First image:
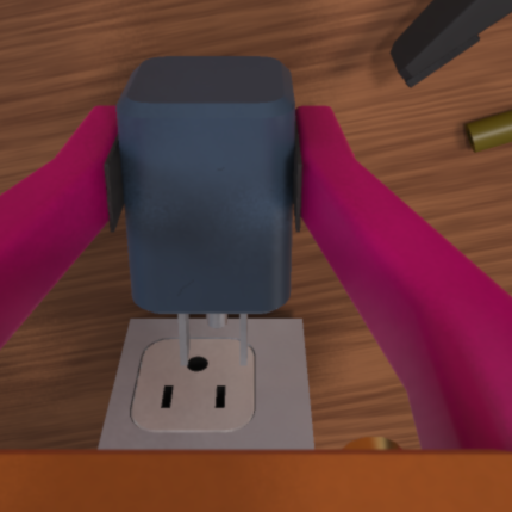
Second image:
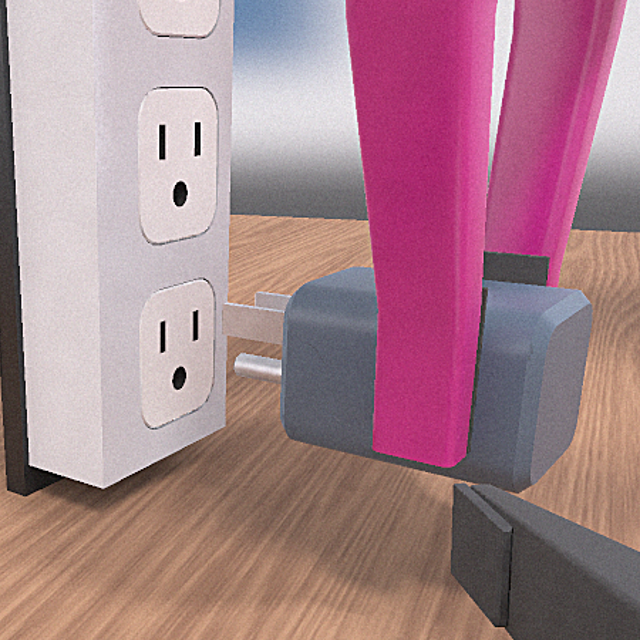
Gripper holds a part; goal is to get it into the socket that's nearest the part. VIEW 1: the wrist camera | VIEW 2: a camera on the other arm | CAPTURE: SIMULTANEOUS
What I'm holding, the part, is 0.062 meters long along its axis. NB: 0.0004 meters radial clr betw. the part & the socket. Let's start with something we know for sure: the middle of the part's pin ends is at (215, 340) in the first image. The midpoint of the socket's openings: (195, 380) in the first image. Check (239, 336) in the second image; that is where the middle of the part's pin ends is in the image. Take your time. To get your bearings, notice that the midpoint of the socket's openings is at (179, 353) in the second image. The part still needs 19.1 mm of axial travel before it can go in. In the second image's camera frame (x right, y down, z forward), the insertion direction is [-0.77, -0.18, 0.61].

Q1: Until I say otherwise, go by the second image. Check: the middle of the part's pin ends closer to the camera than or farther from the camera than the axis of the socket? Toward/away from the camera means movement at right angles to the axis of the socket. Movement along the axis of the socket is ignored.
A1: closer
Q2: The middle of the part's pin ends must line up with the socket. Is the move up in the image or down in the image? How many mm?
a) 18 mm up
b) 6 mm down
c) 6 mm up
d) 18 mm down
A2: b
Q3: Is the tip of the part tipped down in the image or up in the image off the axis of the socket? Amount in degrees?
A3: 0°
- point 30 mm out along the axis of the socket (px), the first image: (191, 278)
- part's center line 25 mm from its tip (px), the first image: (213, 245)
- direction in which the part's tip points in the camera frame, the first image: [0.00, 0.92, 0.39]
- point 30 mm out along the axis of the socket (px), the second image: (298, 376)
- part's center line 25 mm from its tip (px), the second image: (352, 355)
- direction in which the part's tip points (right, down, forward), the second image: [-0.77, -0.18, 0.61]
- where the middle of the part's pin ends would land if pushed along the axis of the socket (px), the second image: (164, 324)
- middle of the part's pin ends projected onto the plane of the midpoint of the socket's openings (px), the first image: (217, 405)
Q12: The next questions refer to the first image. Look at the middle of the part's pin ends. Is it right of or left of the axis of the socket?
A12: right
